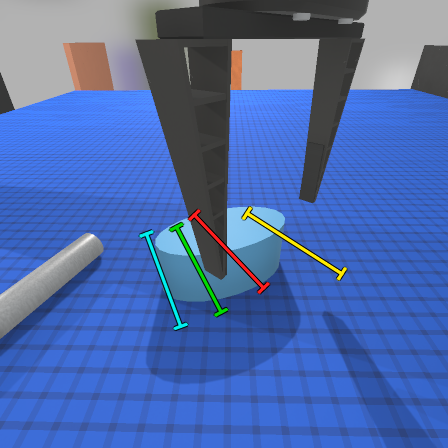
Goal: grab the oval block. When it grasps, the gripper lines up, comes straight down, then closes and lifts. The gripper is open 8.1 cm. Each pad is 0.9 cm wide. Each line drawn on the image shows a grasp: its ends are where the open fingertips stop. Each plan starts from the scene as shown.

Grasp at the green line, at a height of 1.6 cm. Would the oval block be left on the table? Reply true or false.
false

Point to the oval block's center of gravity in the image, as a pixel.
[223, 251]

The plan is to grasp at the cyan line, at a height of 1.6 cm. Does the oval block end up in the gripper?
No

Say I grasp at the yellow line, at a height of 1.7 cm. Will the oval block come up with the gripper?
No
